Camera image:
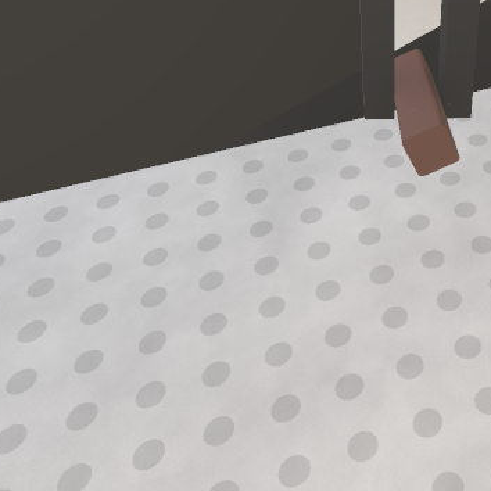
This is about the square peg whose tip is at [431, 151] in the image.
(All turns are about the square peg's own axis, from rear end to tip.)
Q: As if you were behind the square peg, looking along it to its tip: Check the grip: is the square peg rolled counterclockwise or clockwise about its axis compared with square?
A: clockwise
